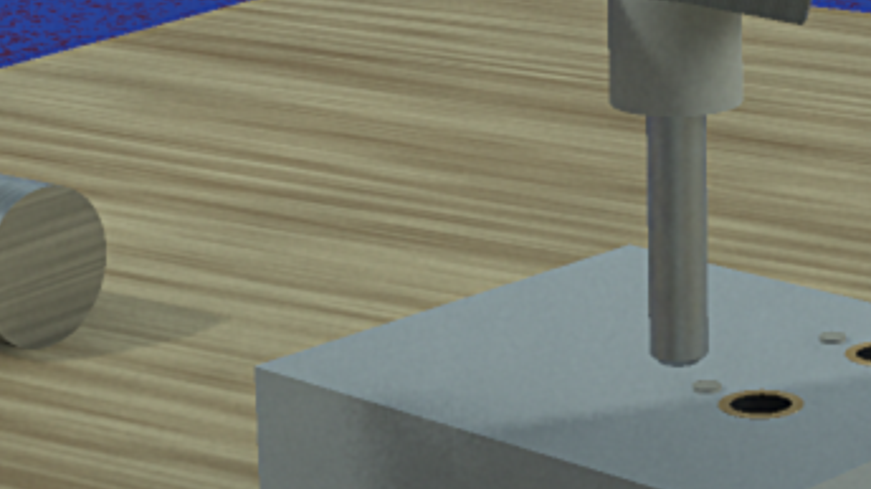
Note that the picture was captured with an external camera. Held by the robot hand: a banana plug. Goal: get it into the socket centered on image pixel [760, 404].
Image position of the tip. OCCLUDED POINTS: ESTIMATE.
[679, 360]
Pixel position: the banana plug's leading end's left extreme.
[658, 360]
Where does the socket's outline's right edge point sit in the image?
[792, 403]
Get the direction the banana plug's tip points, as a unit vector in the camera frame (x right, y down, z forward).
[0.00, 0.98, 0.20]
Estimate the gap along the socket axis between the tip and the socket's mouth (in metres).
0.005
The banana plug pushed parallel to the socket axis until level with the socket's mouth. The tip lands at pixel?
[679, 424]
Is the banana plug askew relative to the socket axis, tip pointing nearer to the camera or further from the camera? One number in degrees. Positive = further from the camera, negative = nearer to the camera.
0.0
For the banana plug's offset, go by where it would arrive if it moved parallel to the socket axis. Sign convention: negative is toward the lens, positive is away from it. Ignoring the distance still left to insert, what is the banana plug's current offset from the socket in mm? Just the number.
-4
